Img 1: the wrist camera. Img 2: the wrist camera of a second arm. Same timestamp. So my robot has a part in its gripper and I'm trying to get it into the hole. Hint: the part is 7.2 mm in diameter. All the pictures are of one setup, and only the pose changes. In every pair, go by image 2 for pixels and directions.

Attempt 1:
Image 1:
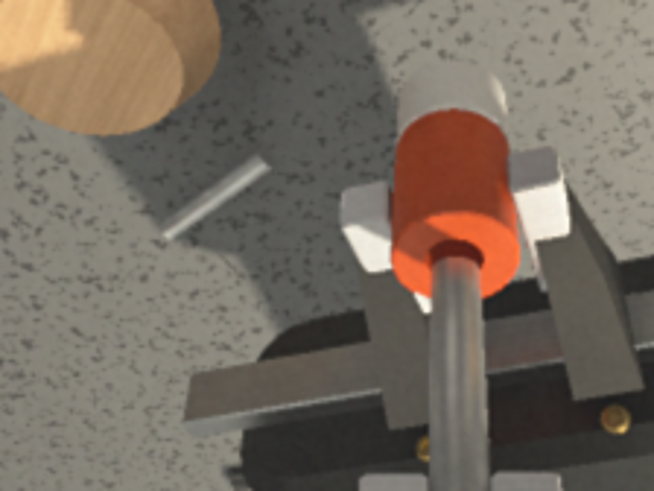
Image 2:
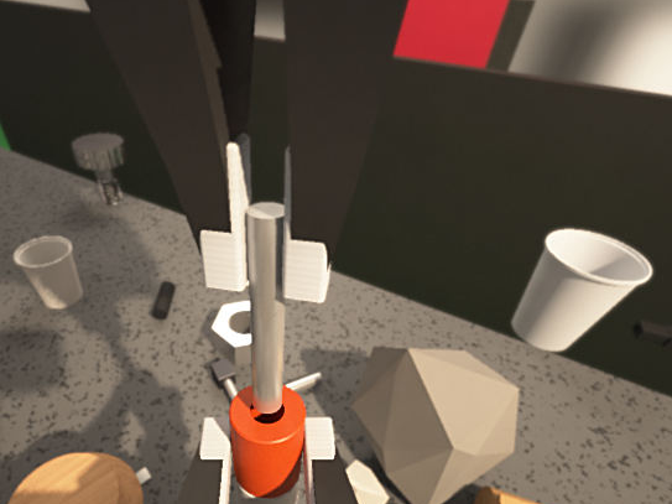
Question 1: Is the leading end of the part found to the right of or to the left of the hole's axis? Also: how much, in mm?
0 mm

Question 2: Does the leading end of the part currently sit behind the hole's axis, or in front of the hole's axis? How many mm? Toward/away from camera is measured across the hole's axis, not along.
0 mm

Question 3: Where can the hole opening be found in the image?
[267, 409]

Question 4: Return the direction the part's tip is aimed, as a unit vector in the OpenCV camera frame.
[0.00, 0.81, 0.59]

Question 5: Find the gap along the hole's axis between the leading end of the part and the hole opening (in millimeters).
3 mm

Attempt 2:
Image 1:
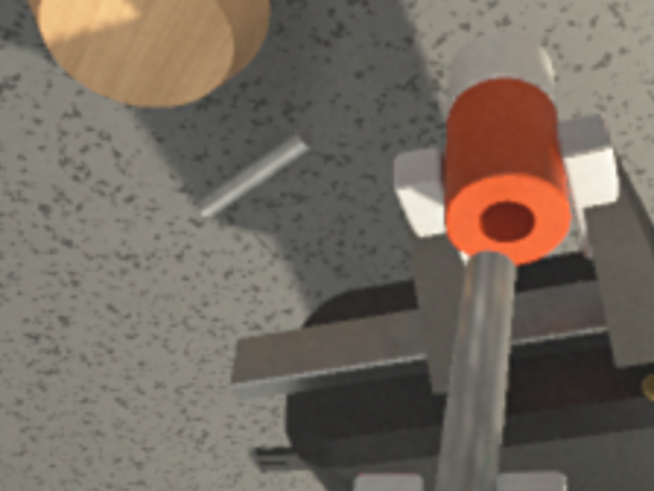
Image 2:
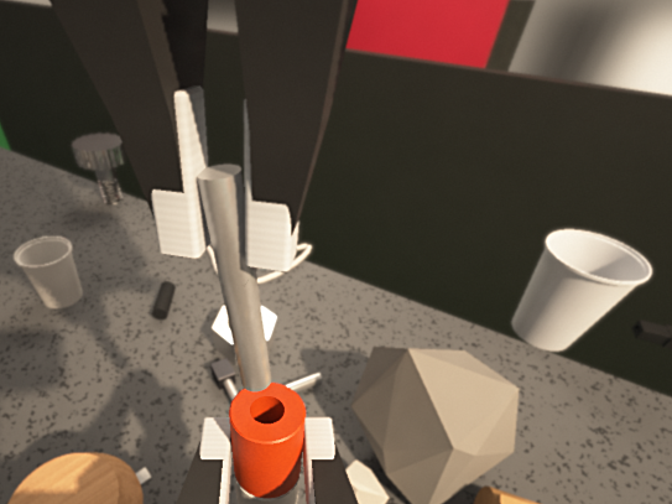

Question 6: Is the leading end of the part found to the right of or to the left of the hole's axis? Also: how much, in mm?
left, 3 mm

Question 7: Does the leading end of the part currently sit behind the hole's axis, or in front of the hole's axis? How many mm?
behind, 1 mm

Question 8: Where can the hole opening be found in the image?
[267, 409]

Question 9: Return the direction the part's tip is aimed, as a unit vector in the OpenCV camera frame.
[0.11, 0.79, 0.60]

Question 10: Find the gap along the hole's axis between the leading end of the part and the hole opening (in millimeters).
10 mm

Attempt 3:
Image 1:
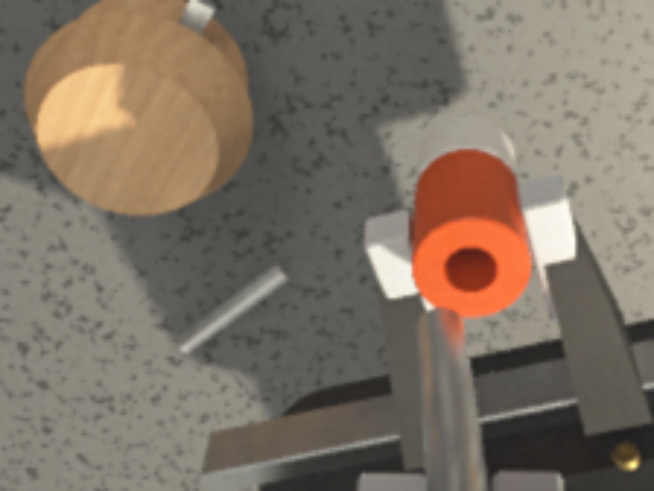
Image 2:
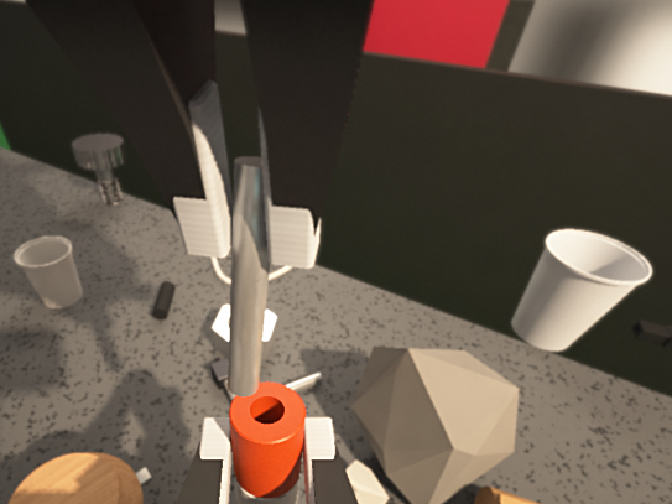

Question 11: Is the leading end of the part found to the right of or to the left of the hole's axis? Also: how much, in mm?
left, 6 mm

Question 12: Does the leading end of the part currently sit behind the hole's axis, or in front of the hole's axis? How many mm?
in front, 2 mm

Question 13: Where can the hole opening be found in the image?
[267, 409]

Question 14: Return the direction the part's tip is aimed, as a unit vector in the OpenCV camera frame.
[-0.08, 0.84, 0.54]

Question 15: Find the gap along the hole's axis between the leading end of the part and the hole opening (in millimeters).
11 mm

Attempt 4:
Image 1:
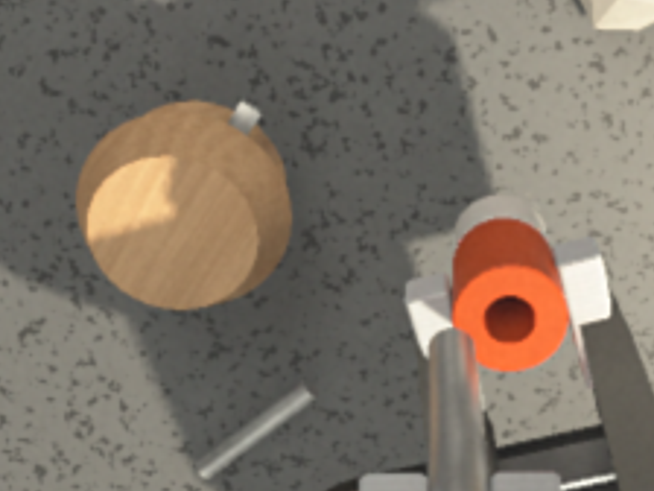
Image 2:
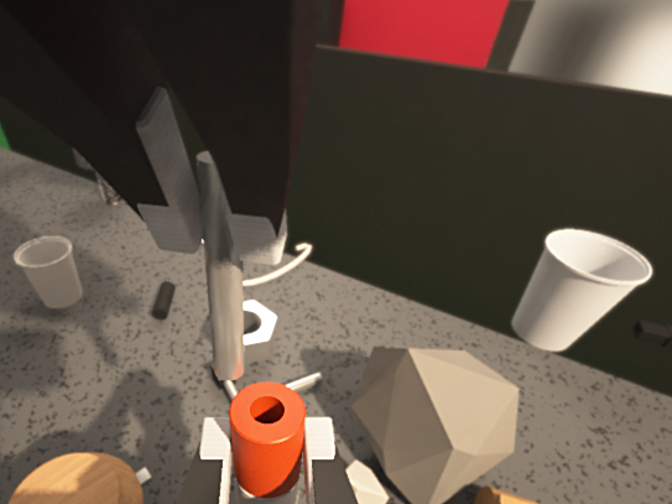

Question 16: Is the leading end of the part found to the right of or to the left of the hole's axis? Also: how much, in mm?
left, 9 mm

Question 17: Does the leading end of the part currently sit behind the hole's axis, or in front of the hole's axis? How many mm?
behind, 3 mm

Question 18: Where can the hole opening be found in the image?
[267, 409]

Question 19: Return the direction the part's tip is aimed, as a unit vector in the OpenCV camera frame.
[-0.03, 0.79, 0.61]

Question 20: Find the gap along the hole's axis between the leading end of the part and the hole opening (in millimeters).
11 mm

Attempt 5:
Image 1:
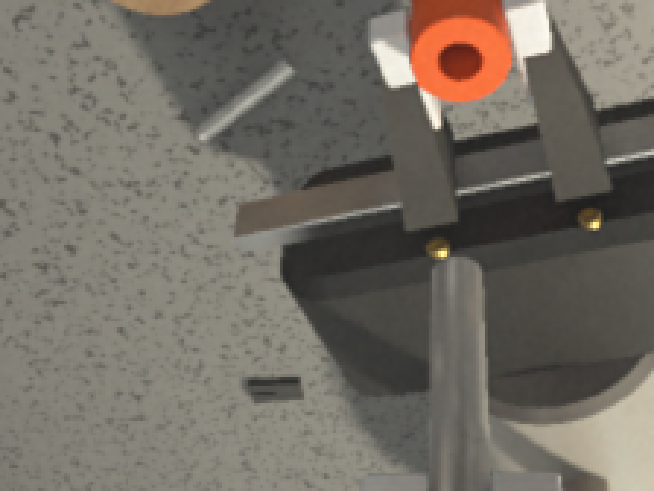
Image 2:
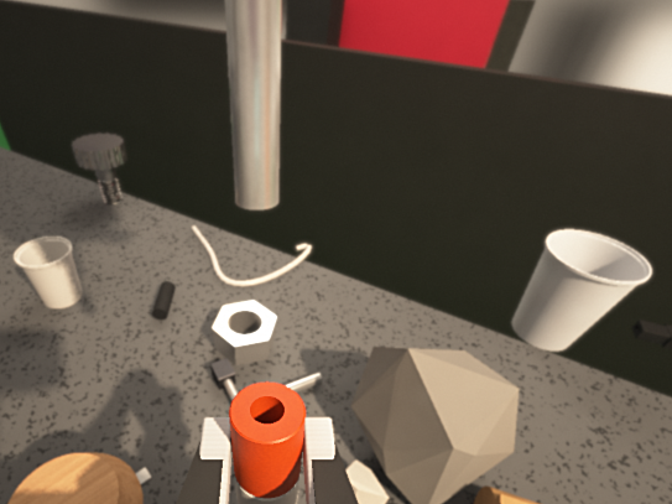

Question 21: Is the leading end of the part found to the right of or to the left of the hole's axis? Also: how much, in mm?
left, 2 mm

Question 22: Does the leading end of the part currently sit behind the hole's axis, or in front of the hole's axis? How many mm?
in front, 1 mm

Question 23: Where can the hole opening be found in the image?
[267, 409]

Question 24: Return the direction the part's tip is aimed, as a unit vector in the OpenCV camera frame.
[0.00, 0.81, 0.59]

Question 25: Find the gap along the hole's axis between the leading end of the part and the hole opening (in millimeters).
54 mm

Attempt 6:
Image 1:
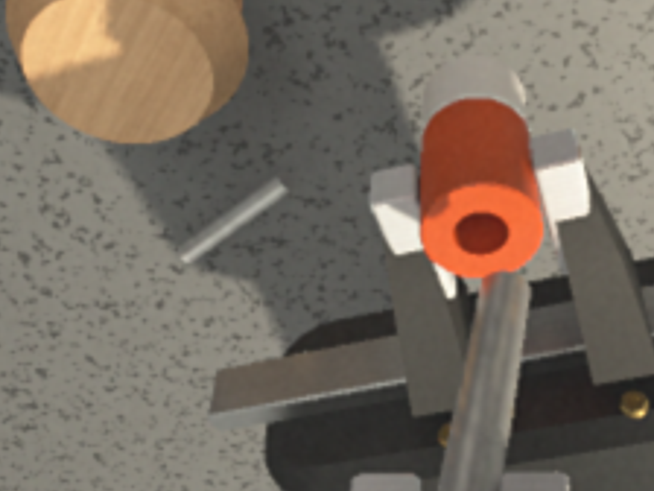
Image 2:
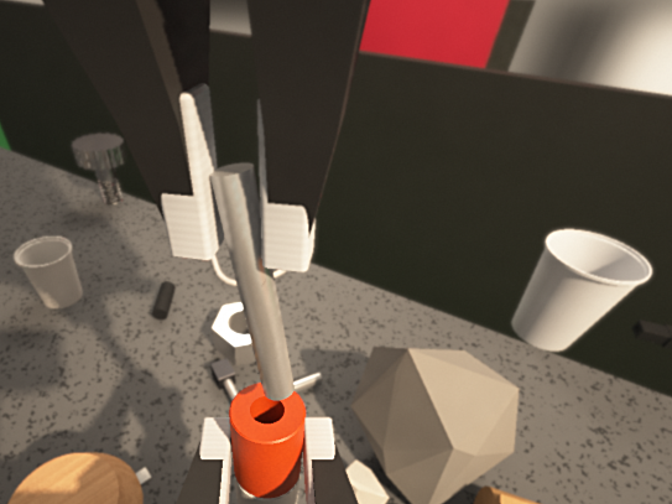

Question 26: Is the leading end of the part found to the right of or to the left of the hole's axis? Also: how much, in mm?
right, 3 mm

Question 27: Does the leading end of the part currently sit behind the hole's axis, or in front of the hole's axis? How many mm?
in front, 3 mm

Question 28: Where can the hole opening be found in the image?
[267, 409]

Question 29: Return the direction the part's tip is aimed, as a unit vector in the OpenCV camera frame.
[0.17, 0.82, 0.54]

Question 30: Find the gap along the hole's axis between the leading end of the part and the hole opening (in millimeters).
10 mm
